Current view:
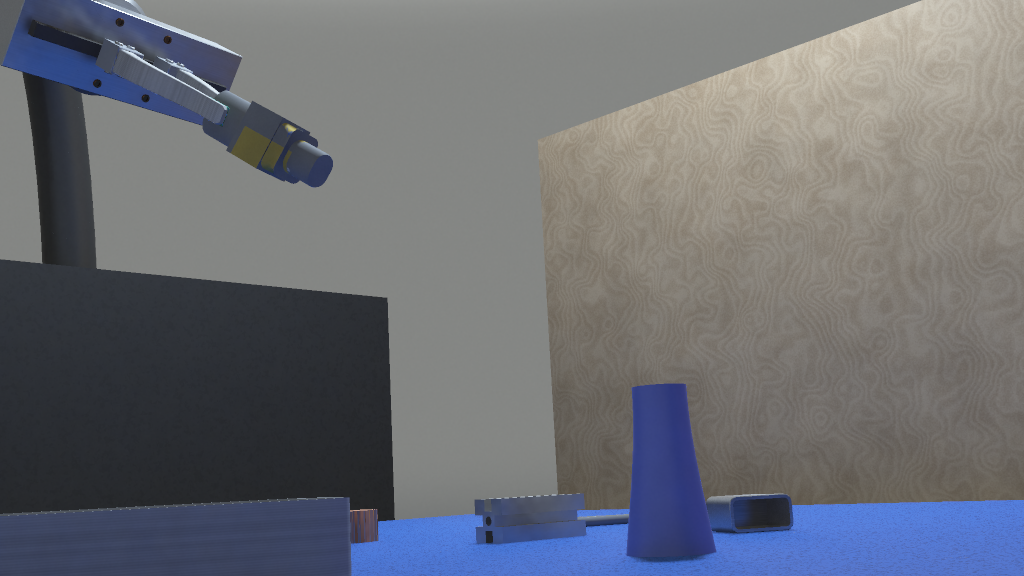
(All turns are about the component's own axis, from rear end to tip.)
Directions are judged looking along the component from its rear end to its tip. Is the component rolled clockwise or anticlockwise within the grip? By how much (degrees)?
Anticlockwise, 8°
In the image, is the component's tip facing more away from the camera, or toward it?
Toward
